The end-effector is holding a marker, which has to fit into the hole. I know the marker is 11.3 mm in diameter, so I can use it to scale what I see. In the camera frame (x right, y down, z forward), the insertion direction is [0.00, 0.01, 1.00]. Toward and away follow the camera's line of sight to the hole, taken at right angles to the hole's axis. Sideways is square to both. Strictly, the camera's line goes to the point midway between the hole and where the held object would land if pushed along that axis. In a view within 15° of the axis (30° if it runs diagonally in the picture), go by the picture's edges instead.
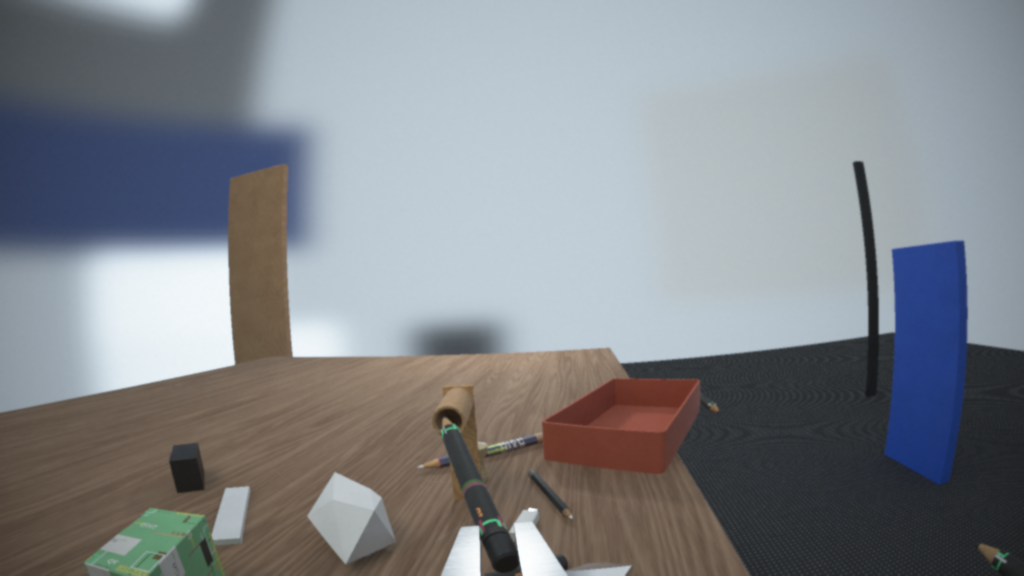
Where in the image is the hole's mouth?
(448, 422)
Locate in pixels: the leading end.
(443, 416)
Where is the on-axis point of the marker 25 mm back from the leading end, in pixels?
(450, 434)
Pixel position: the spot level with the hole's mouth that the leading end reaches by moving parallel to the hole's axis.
(444, 415)
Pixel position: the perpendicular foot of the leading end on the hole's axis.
(448, 422)
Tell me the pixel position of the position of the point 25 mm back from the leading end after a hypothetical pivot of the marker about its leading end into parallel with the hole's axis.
(437, 428)
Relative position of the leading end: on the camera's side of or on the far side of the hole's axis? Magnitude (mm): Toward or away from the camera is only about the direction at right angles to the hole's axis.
2 mm to the camera's side
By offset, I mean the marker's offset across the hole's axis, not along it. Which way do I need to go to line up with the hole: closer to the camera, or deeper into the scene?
Deeper into the scene.
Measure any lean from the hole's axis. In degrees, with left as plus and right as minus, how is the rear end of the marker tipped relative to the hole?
-20°
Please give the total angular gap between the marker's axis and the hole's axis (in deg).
20
